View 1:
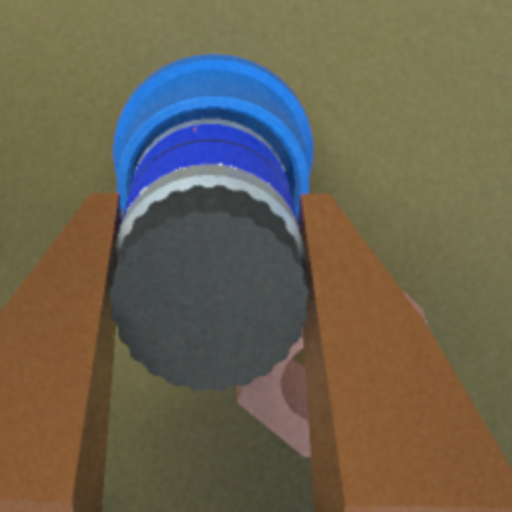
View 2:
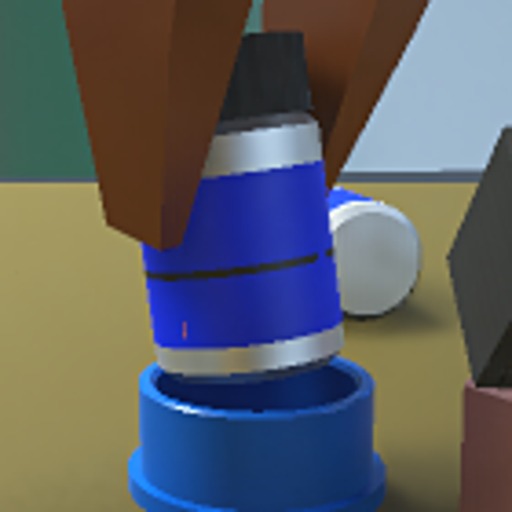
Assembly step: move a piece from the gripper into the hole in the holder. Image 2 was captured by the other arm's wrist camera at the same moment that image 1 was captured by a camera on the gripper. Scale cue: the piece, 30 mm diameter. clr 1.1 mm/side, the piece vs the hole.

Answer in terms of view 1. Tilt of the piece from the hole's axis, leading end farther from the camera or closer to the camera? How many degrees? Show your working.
Leading end at (209, 192)
50 mm back along its center line: (209, 301)
If it were straight, that would be at (208, 347)
The difference has a component of 43.1 px closer to the camera
At about 5.62 px/mm, that's 43.1 / 5.62 = 7.7 mm
Its back end leans asin(7.7 / 50) = 9° that way, so its leading end points farther from the camera
Answer: farther, 9 degrees
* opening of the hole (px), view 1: (212, 187)
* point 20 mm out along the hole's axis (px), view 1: (212, 238)
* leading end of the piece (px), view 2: (251, 365)
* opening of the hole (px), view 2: (254, 377)
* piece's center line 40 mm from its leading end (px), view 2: (220, 116)
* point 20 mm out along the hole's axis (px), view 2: (254, 255)
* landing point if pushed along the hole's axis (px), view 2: (251, 377)
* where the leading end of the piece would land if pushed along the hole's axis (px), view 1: (209, 187)
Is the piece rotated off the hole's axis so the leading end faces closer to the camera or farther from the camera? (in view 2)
closer
